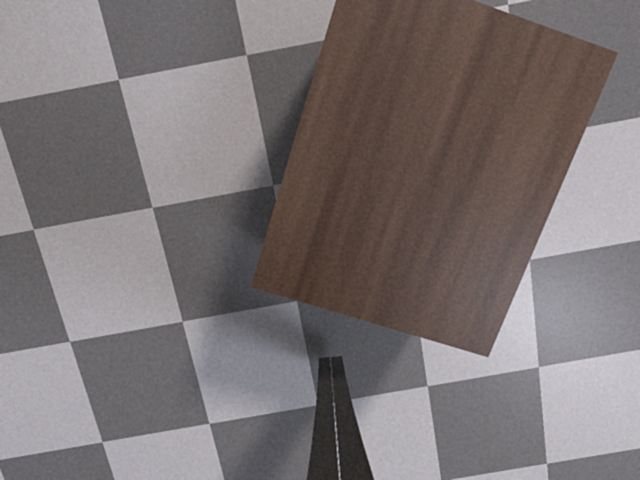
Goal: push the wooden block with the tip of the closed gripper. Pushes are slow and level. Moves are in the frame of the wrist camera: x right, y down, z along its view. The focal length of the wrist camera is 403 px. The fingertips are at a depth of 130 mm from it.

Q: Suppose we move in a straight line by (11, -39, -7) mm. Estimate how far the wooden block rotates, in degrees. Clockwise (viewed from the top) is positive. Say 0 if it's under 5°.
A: 0

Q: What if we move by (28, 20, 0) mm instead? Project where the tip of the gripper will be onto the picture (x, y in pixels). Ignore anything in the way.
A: (419, 427)

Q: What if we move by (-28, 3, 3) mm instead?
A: (246, 371)

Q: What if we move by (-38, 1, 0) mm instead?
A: (213, 368)

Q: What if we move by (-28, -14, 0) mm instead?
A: (244, 320)
